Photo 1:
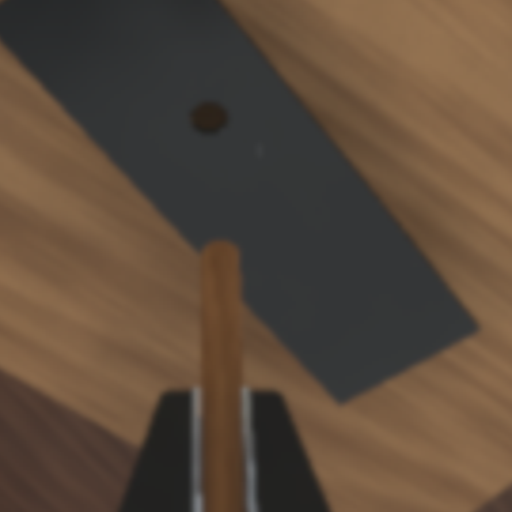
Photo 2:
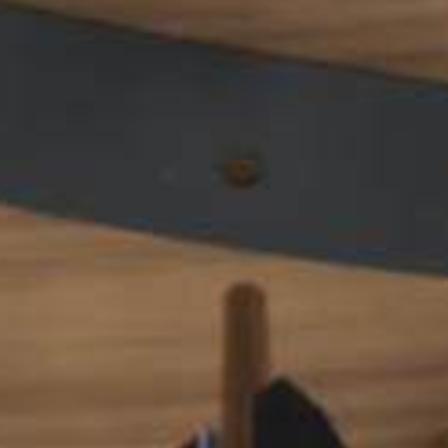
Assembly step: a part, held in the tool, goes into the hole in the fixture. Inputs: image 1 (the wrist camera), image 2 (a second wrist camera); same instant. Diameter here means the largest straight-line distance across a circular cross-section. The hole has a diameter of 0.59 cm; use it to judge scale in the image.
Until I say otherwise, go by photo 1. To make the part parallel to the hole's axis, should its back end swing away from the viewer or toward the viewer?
Toward
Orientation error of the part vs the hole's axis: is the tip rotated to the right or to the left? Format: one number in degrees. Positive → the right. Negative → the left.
0.9
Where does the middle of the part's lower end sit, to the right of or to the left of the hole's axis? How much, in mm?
1.0 mm right
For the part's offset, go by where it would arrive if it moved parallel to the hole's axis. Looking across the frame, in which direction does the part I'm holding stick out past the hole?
To the right.
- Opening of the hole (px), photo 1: x=208, y=118
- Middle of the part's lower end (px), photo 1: x=220, y=255
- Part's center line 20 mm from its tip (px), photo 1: x=221, y=358
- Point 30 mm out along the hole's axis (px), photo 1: x=212, y=228
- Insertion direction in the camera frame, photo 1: [0.00, -0.56, 0.83]
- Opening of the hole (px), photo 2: x=241, y=168
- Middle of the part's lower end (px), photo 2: x=245, y=301
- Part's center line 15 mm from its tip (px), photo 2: x=246, y=365
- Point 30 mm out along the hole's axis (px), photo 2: x=246, y=265
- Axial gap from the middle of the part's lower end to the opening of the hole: 37.1 mm
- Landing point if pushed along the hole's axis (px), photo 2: x=239, y=175
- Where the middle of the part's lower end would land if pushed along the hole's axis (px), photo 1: x=215, y=115
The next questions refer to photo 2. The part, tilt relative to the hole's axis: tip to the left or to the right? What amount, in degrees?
1.0° right
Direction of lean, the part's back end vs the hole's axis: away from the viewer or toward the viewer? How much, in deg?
2.4° toward
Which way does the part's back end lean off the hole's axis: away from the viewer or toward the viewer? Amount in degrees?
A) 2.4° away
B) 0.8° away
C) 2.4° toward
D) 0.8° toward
C
